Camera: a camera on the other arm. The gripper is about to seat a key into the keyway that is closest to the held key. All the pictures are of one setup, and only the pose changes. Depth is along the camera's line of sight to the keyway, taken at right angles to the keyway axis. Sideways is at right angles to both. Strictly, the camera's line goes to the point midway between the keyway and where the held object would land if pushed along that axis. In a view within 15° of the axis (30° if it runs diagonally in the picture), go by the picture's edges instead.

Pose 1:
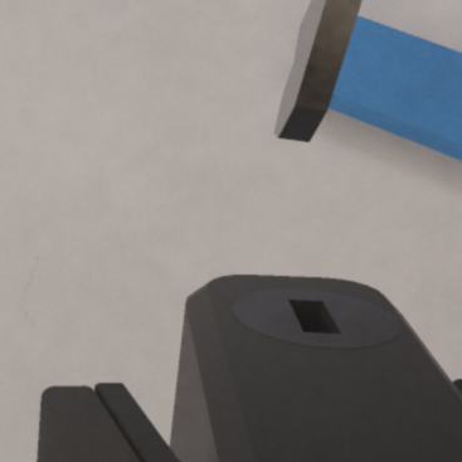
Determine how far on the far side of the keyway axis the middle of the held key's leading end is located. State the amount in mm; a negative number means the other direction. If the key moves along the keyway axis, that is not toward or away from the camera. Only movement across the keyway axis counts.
2.2
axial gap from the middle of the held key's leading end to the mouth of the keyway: 14.3 mm

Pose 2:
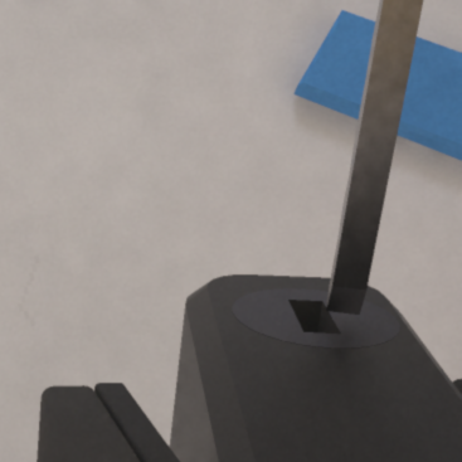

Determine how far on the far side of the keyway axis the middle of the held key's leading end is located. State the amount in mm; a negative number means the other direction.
-0.7
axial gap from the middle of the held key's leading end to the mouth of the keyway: 1.3 mm

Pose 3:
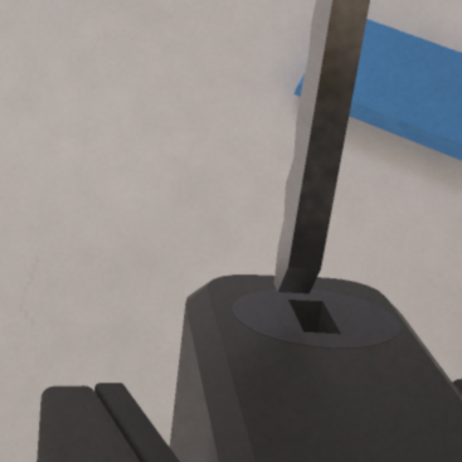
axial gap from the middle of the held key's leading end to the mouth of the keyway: 2.5 mm

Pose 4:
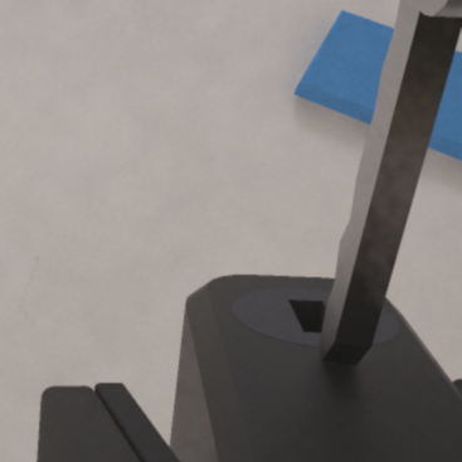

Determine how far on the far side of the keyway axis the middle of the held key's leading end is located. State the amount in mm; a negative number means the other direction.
-8.1
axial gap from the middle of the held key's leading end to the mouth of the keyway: 0.3 mm

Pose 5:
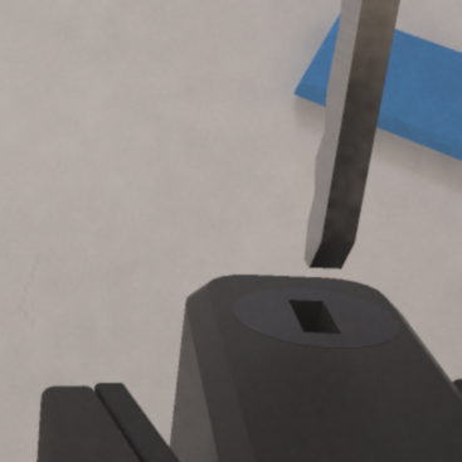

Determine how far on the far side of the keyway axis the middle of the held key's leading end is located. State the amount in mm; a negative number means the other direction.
0.0
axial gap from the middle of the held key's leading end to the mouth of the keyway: 4.6 mm

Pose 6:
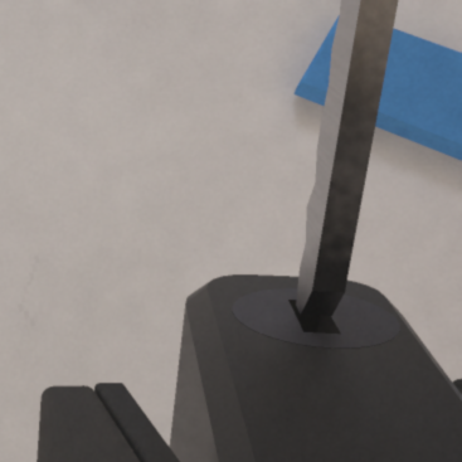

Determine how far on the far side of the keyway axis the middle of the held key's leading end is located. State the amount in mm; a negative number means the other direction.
0.2
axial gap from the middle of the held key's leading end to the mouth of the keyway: 0.5 mm

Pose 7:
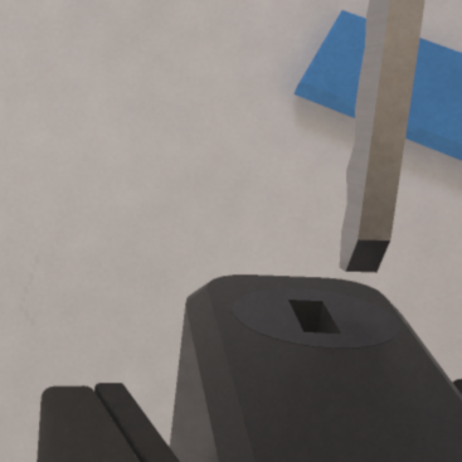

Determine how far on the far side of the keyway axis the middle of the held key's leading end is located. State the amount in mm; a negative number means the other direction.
4.0
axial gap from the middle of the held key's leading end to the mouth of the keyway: 3.1 mm

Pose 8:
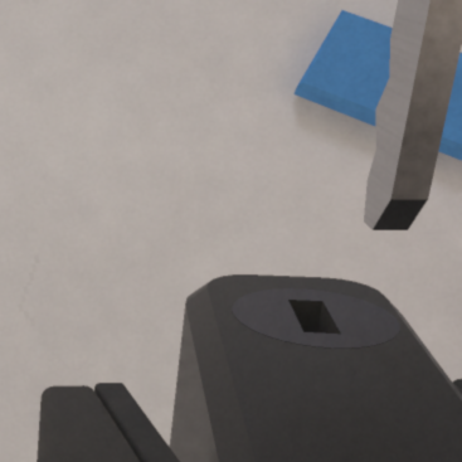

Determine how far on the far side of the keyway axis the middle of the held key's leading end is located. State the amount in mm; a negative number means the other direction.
-3.8
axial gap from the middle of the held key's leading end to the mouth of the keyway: 9.4 mm
